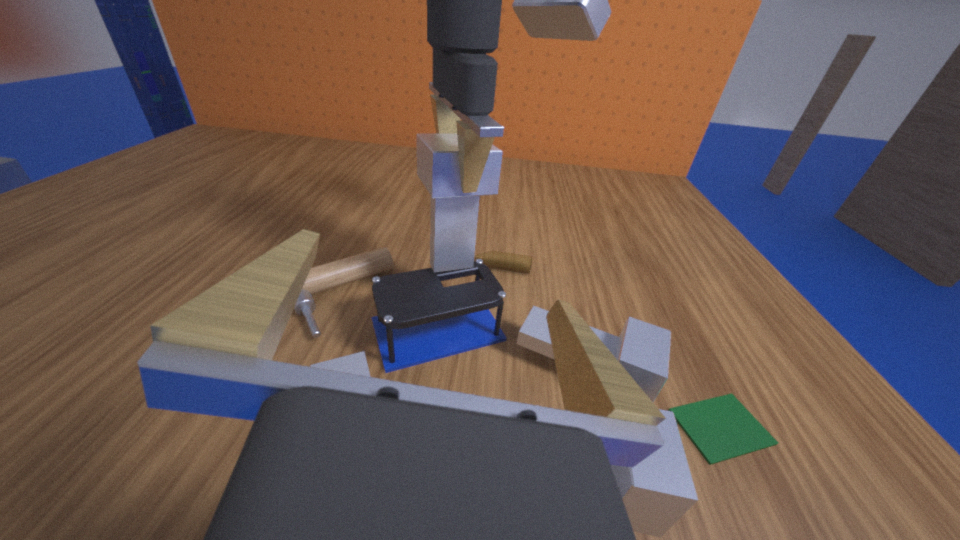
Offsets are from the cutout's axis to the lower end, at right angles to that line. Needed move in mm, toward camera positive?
14 mm

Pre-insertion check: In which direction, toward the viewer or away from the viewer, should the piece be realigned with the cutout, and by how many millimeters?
Toward the viewer, 14 mm

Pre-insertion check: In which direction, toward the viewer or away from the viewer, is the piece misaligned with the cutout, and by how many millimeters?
Away from the viewer, 14 mm

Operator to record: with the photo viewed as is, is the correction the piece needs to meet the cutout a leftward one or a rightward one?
Rightward

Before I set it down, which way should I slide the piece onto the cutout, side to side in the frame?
Right

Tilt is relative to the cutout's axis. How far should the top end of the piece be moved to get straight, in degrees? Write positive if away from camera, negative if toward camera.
-3.5°
